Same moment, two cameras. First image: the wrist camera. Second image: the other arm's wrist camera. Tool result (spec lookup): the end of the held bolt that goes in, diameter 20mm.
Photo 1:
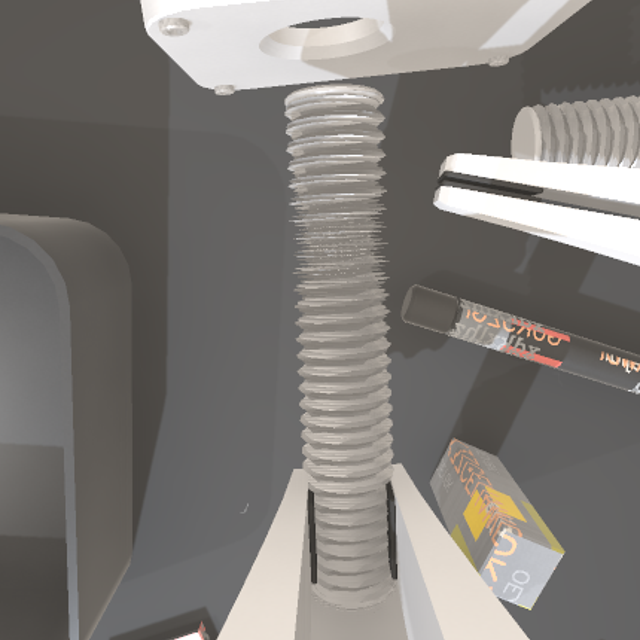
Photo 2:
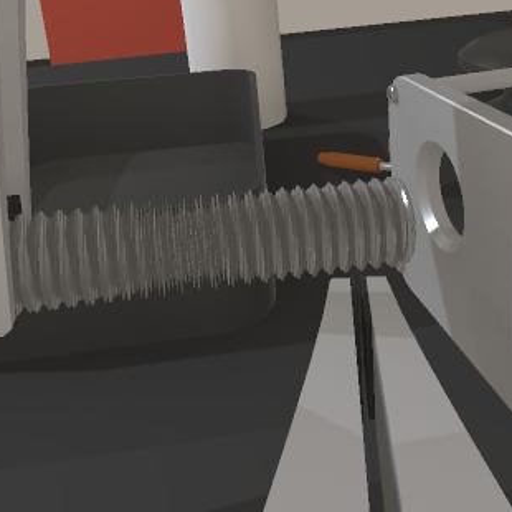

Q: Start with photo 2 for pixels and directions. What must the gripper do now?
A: Swing the held bolt's tail end 4° down in the image and 2° closer to the camera, pivoting on its tip. Move the held bolt 4 mm up in the image and 1 mm closer to the camera. Then slide it straight in.
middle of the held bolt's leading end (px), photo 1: (333, 96)
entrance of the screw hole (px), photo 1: (327, 40)
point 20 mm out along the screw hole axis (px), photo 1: (338, 153)
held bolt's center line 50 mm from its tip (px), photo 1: (343, 347)
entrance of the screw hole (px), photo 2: (438, 196)
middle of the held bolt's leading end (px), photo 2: (402, 219)
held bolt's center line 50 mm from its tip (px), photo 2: (171, 246)
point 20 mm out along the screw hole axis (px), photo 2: (354, 212)
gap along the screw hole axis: 9 mm
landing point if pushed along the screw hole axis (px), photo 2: (439, 212)
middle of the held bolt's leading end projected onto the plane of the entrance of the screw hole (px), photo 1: (328, 46)

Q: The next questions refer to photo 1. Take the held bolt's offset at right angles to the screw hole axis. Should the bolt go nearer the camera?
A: Yes

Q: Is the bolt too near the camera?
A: No
